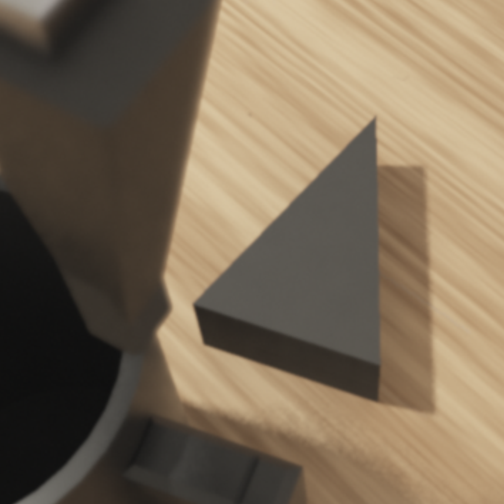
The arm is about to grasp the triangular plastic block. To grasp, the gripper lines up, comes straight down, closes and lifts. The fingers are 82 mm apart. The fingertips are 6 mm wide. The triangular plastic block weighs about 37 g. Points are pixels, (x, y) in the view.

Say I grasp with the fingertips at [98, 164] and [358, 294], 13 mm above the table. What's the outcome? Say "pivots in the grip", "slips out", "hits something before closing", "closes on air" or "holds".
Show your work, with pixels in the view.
Way in: a finger hits the triangular plastic block at [378, 267].
Answer: hits something before closing
